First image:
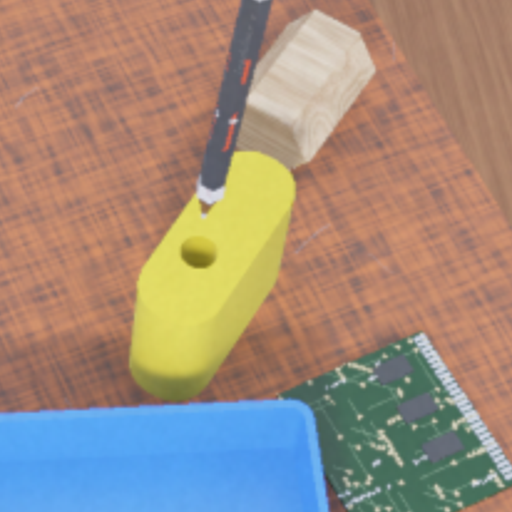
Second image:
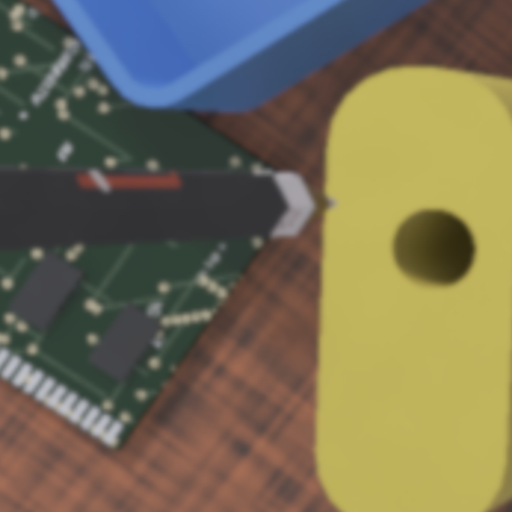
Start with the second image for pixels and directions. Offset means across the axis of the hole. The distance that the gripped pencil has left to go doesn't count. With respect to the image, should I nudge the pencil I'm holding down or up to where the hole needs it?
down
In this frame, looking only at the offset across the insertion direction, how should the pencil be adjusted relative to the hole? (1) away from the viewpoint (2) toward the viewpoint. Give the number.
2
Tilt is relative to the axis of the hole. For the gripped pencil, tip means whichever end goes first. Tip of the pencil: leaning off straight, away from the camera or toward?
Toward
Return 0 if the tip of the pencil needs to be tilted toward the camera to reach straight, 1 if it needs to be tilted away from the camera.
1
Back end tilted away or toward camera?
away
